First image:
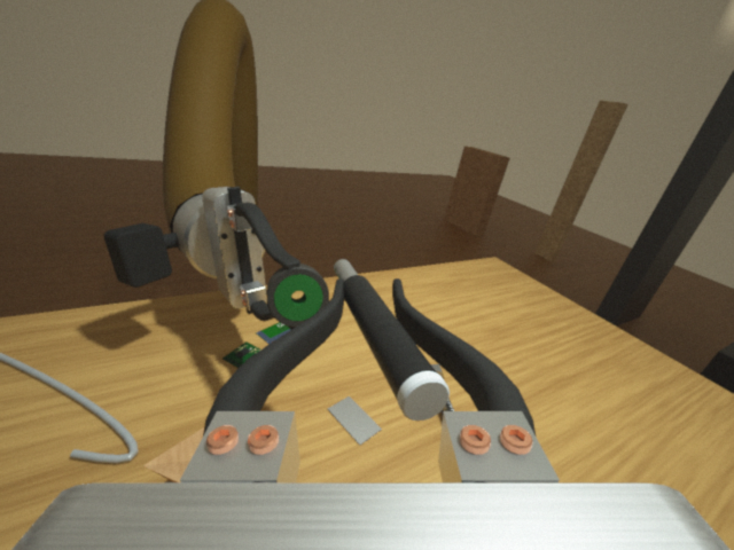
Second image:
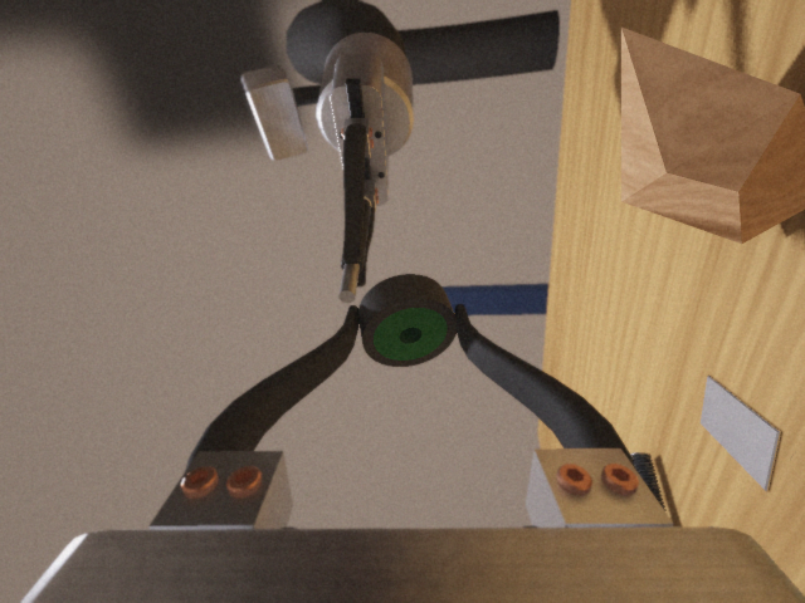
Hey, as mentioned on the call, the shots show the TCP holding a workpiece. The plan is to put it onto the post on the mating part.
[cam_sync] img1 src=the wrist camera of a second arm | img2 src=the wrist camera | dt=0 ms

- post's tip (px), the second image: (347, 297)
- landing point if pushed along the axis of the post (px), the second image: (403, 263)
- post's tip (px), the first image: (342, 267)
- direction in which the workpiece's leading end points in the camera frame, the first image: [0.28, 0.19, -0.94]
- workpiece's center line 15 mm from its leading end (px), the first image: (296, 292)
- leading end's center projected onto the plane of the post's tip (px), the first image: (305, 323)
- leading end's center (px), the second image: (403, 308)
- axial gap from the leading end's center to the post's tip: 30.9 mm

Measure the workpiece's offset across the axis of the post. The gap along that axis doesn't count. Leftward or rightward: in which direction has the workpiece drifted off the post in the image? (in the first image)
Leftward

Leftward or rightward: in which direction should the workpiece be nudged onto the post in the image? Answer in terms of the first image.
Rightward
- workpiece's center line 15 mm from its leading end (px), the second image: (410, 334)
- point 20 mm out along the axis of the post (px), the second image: (342, 325)

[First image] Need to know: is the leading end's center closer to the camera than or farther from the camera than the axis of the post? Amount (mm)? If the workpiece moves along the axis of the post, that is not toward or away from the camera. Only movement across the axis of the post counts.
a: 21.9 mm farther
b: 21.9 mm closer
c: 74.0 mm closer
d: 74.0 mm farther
a

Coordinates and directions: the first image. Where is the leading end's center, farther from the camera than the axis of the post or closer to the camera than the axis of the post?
farther

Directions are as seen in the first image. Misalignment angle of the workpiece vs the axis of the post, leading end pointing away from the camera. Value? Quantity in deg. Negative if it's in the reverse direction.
-10

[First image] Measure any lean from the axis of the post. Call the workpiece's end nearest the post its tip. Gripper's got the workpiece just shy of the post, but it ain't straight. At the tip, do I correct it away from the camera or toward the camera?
Away
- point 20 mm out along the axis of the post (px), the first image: (334, 254)
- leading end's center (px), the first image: (298, 298)

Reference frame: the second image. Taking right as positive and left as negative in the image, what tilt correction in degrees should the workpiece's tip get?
11°

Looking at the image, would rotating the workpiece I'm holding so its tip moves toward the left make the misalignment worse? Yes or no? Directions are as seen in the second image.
Yes

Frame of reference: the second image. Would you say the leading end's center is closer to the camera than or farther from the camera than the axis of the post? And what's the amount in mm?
closer, 24.3 mm

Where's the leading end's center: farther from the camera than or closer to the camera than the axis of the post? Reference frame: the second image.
closer
